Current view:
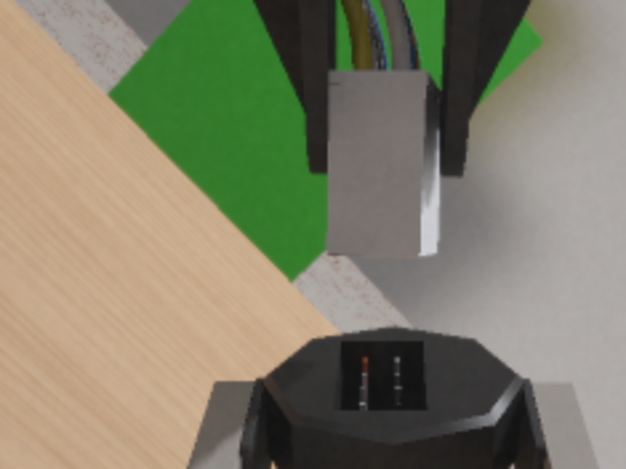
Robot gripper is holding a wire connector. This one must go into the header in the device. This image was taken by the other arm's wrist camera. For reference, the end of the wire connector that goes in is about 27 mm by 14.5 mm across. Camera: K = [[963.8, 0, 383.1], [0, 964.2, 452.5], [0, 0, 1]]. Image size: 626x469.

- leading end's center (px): (385, 255)
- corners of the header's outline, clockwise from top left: (340, 341), (422, 341), (427, 410), (332, 409)
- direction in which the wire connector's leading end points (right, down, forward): [-0.03, 0.97, 0.22]
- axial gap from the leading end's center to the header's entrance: 20.0 mm
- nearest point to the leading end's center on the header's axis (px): (380, 262)
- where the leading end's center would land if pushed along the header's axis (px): (386, 364)
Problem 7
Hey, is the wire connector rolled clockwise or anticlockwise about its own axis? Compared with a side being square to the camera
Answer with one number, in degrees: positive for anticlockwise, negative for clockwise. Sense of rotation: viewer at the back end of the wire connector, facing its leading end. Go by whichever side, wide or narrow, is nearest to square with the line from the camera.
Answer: -8
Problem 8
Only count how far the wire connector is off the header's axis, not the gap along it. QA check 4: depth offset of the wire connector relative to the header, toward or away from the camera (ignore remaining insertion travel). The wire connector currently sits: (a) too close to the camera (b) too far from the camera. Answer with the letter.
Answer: b
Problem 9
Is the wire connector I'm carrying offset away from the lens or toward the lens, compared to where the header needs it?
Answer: It's offset away from the lens.
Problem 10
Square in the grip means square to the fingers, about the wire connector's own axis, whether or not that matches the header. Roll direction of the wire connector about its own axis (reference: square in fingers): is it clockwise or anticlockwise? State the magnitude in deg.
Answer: clockwise, 8°
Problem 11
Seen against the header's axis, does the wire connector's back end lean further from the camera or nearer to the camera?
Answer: further
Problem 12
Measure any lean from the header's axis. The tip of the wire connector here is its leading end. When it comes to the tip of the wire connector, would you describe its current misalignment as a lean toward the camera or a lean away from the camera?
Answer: Toward
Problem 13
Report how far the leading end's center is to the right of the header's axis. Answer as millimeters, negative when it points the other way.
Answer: 0.9
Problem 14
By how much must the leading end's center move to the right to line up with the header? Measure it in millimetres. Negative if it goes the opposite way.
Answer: -0.9
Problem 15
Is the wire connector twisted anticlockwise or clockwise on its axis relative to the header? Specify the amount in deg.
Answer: clockwise, 8°
